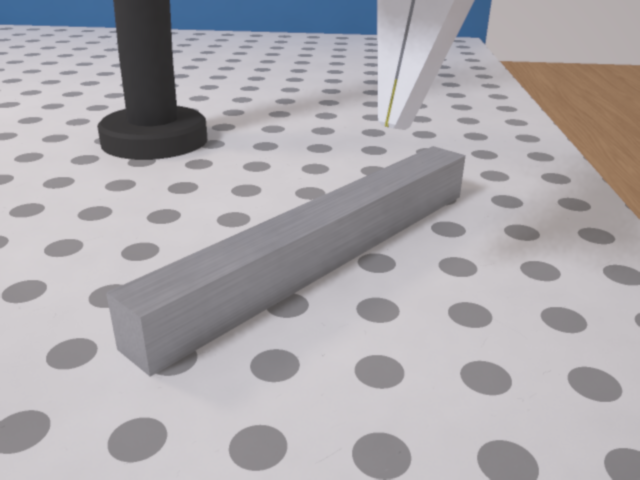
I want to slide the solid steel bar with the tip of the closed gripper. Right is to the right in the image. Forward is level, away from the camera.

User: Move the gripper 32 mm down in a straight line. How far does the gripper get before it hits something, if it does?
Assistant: All the way
